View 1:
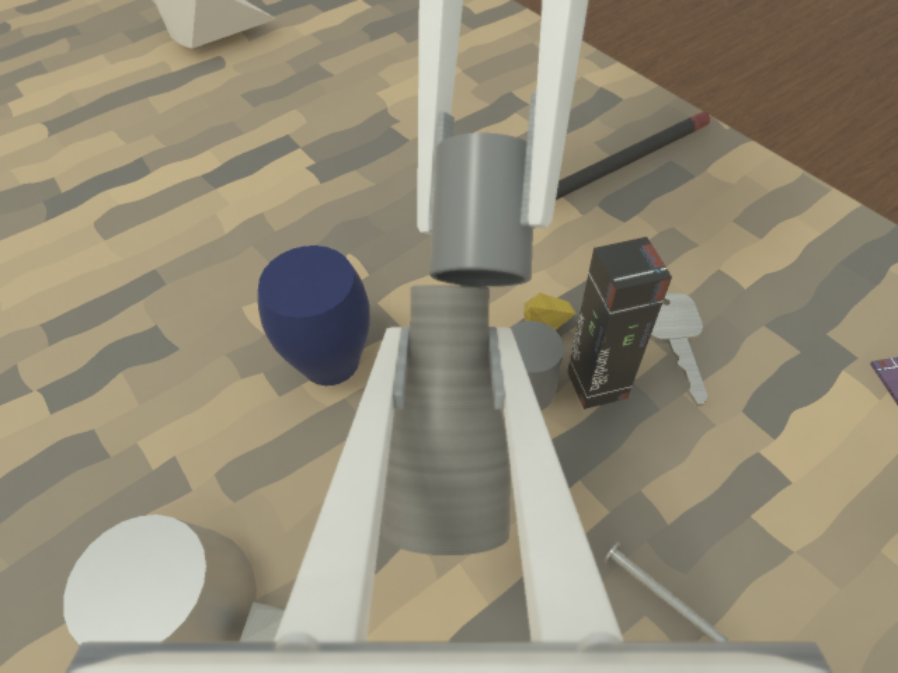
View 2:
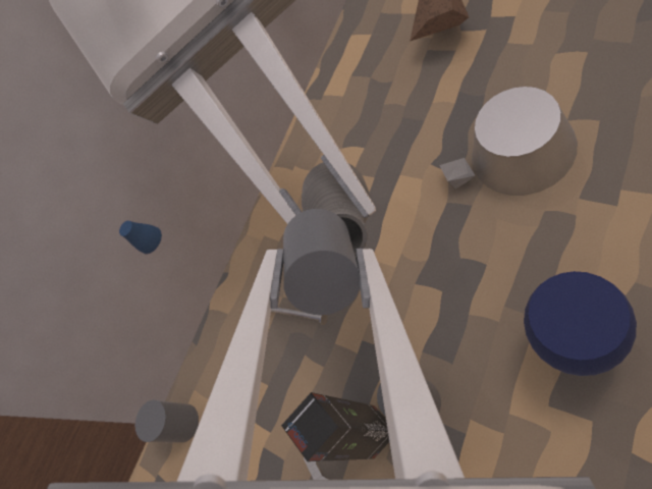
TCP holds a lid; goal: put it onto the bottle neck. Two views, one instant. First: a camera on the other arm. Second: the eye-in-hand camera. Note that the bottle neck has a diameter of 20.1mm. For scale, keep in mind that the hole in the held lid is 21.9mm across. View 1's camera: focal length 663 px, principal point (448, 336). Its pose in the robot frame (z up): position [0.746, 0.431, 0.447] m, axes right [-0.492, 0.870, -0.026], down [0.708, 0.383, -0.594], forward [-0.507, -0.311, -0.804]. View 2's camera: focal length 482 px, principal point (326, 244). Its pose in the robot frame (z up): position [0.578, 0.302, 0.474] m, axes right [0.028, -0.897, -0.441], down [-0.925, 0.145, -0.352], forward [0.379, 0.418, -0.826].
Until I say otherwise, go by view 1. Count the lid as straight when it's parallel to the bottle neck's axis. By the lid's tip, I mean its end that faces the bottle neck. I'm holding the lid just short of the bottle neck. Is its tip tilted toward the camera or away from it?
Toward the camera.
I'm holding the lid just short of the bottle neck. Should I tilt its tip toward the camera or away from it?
Away from the camera.
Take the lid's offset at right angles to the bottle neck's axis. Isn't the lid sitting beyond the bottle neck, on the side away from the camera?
No
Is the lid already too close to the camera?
Yes
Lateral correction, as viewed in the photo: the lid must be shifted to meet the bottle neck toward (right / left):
Left
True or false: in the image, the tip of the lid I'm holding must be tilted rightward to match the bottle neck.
True
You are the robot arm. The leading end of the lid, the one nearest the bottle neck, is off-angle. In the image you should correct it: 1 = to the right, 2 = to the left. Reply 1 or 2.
1
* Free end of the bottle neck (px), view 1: (450, 286)
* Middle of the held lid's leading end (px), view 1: (480, 278)
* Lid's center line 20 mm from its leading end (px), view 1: (483, 198)
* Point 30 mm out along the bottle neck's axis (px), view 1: (451, 168)
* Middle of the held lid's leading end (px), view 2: (316, 238)
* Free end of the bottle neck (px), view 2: (341, 237)
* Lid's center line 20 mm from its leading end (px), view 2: (319, 265)
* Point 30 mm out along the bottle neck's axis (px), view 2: (347, 270)
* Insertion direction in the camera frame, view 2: [-0.03, -0.38, 0.93]
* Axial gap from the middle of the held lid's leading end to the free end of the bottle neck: 2 mm
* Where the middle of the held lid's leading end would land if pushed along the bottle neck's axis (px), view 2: (316, 236)
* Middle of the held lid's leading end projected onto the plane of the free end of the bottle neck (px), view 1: (480, 286)
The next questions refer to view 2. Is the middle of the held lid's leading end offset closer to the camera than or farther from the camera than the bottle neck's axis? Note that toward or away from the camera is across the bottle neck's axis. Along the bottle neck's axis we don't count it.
Closer
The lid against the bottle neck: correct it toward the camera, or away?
away
